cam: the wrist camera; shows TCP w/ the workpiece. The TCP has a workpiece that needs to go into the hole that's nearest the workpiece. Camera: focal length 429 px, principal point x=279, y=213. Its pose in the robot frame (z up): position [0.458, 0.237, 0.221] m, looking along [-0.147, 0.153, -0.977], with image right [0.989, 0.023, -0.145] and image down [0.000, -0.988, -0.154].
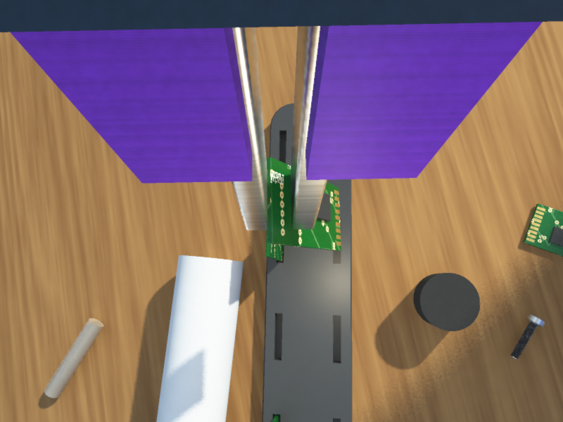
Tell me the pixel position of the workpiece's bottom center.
x=337, y=218
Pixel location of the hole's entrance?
x=337, y=241
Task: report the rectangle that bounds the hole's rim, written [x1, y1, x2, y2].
[333, 218, 341, 263]
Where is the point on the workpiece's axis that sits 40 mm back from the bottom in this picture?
x=273, y=201
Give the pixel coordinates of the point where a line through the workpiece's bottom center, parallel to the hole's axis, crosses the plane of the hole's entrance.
x=339, y=241
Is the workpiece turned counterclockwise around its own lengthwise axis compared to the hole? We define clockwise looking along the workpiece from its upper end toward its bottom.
Yes
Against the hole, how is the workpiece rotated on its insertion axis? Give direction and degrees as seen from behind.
Anticlockwise 3°
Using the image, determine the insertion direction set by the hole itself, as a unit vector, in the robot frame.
[0.00, 0.00, -1.00]
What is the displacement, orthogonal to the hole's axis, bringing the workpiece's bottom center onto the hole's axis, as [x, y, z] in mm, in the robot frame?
[-1.3, 0.0, 0.0]
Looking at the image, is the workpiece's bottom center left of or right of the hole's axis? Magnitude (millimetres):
Right, 1.3 mm
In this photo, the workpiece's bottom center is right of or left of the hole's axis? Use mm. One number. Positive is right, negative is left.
+1.3
